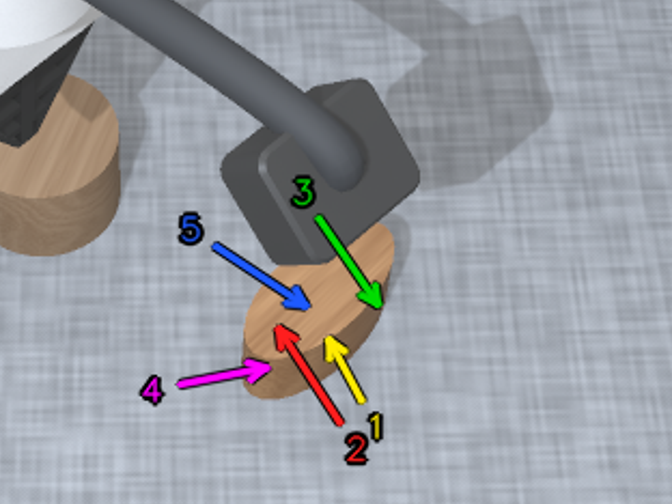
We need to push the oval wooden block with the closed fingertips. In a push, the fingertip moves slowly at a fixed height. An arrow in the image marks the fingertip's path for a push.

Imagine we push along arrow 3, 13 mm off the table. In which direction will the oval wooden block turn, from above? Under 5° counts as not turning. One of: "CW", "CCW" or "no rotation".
CW
